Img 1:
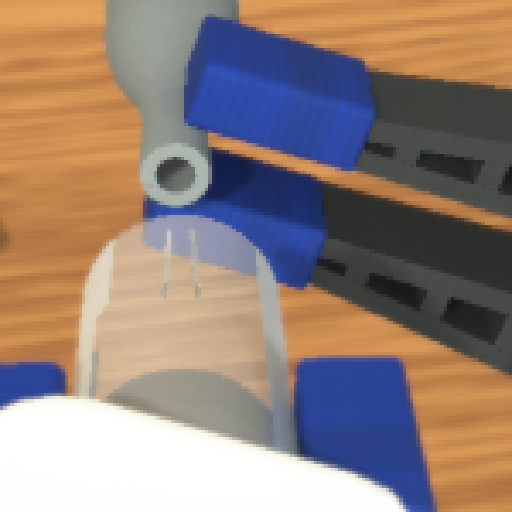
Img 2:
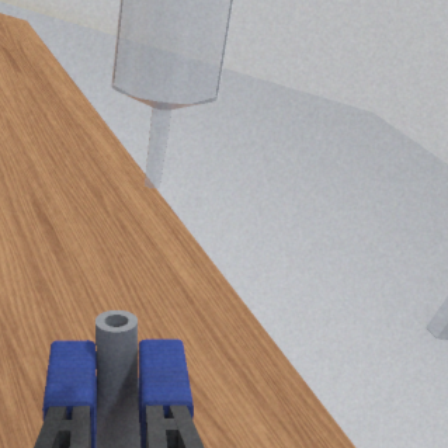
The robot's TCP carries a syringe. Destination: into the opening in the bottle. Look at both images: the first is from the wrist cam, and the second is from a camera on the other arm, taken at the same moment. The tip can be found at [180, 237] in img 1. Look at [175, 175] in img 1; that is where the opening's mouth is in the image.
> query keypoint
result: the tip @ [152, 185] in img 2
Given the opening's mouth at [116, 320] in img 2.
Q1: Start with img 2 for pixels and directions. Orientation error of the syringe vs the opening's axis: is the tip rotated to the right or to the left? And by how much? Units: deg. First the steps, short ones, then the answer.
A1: Tip at [152, 185]
30 mm back along its center line: [173, 20]
If it were straight, that would be at [153, 20]
The difference has a component of 21.1 px to the right
At about 5.87 px/mm, that's 21.1 / 5.87 = 3.6 mm
Its tail end leans asin(3.6 / 30) = 7° that way, so its tip points to the left
So: 7 deg left

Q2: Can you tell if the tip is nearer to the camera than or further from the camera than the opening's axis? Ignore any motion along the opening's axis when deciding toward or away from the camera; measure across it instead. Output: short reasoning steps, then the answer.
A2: Img 2: tip at [152, 185], opening at [116, 320]
Img 1: tip at [180, 237], opening at [175, 175]
Let g be the gap along the axis, d the offset away from img 2's camera, and s the offset to the right in img 2
s ≈ 7.0 mm
In img 2 it looks 25.0 mm out along the axis: 0.86 g + 0.51 d - 0.01 s = 25.0
In img 1 it looks 0.4 mm across the axis (right is positive): -0.94 d + 0.34 s = 0.4
Solving: g = 27.9 mm, d = 2.1 mm
So: further

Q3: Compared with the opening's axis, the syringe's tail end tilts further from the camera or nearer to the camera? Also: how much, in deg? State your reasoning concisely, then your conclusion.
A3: Tip at [152, 185]
30 mm back along its center line: [173, 20]
If it were straight, that would be at [153, 20]
The difference has a component of 1.5 px further from the camera
At about 1.0 px/mm, that's 1.5 / 1.0 = 1.5 mm
Its tail end leans asin(1.5 / 30) = 3° that way, so its tip points nearer to the camera
So: 3 deg further
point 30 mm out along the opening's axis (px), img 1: [177, 305]
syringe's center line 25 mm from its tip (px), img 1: [181, 337]
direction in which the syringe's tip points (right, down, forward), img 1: [0.02, -0.33, 0.94]
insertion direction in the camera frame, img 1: [0.01, -0.45, 0.89]
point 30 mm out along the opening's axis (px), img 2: [114, 179]
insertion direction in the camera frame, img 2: [0.03, 0.91, 0.42]
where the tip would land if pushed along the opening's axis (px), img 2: [151, 315]
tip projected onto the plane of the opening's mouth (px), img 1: [178, 121]
